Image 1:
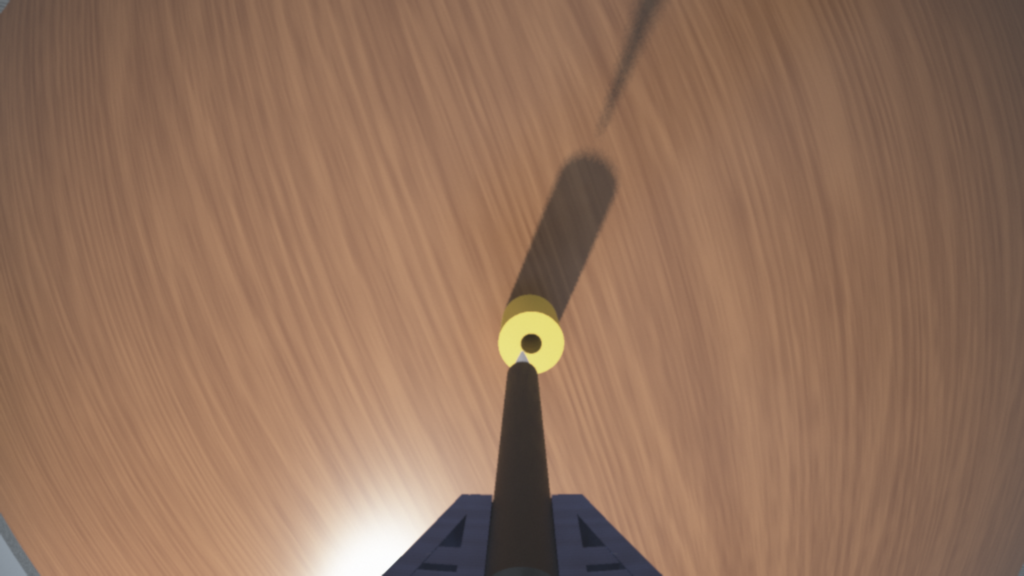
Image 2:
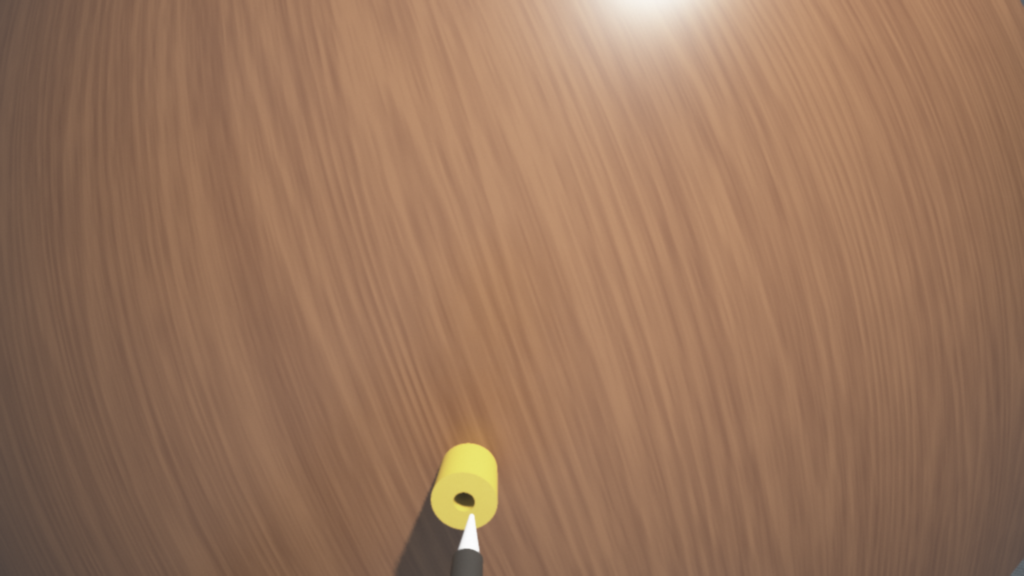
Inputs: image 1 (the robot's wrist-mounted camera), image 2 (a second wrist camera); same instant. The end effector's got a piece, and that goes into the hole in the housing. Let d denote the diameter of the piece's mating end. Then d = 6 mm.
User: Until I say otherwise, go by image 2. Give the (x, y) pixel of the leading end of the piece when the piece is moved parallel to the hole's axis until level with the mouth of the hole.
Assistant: (473, 502)
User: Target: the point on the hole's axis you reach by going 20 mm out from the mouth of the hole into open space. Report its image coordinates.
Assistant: (459, 533)
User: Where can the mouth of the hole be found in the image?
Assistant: (464, 501)
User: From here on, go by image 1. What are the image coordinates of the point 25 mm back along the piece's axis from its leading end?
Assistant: (522, 380)
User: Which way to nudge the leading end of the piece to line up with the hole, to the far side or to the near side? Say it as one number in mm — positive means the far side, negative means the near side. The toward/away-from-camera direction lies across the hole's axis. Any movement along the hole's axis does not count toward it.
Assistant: +0.2
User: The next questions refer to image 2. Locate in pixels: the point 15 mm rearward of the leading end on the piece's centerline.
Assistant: (469, 544)
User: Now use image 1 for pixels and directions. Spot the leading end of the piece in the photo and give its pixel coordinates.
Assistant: (522, 353)
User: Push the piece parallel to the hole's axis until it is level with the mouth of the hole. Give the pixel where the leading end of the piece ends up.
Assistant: (522, 343)
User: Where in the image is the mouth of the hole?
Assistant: (531, 343)
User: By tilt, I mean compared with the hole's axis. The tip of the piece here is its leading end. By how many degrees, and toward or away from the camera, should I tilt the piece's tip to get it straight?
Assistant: 4 degrees, toward the camera.
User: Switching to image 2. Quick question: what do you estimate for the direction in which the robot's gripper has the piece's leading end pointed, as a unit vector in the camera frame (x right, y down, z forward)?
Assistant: [-0.03, -0.05, 1.00]
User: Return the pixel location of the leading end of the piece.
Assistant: (471, 515)
